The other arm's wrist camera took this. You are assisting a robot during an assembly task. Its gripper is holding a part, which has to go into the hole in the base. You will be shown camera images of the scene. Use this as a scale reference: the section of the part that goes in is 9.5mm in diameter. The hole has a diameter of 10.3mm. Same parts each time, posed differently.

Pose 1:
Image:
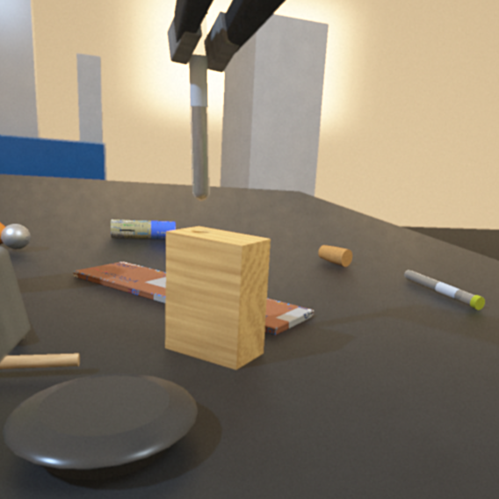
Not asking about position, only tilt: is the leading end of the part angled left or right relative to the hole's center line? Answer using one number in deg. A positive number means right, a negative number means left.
3
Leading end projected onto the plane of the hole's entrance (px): (200, 231)
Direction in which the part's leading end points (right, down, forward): [-0.04, 0.96, 0.28]

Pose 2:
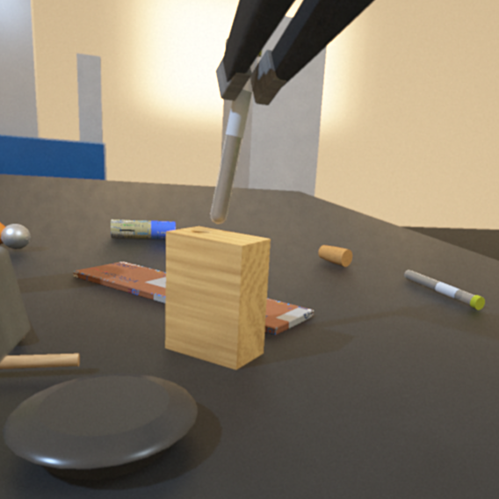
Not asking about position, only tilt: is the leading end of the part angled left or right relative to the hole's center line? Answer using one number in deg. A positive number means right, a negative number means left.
-9
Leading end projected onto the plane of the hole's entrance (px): (216, 231)
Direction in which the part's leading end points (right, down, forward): [-0.23, 0.96, 0.17]

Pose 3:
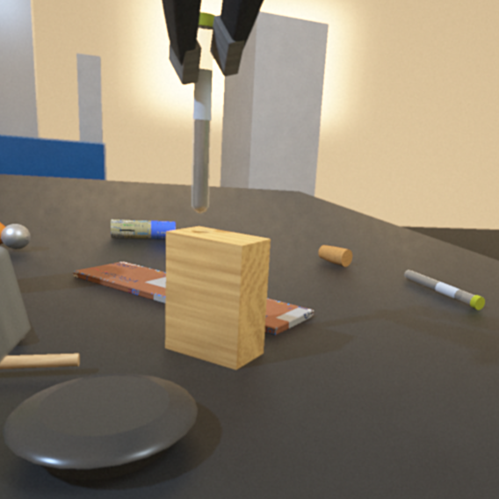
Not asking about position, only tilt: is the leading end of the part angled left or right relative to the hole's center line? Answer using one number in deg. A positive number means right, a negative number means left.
0
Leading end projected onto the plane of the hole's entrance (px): (199, 231)
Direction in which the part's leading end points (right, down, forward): [-0.09, 0.96, 0.28]

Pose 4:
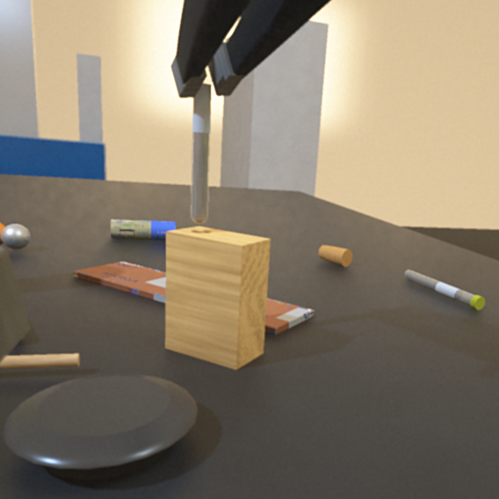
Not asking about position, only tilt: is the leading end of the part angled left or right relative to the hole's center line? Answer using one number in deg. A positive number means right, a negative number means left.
0
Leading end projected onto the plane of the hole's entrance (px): (198, 230)
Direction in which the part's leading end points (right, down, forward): [-0.09, 0.96, 0.26]

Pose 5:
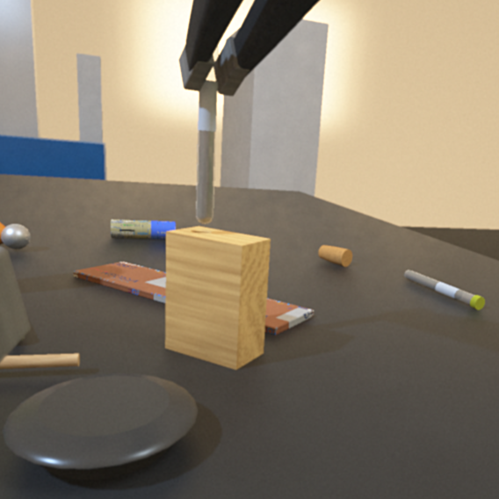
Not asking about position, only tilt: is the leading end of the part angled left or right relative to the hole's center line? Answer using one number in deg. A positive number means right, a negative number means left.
0
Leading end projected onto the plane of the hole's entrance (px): (204, 233)
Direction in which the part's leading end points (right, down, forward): [-0.09, 0.96, 0.26]

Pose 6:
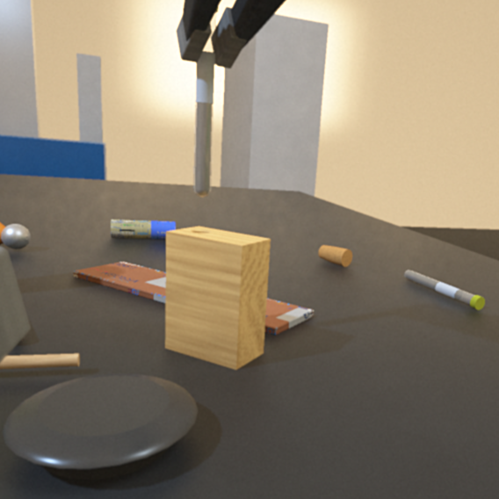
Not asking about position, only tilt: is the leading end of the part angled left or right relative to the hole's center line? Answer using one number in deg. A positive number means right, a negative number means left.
0
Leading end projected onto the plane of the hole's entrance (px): (201, 231)
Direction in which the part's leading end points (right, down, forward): [-0.09, 0.96, 0.26]
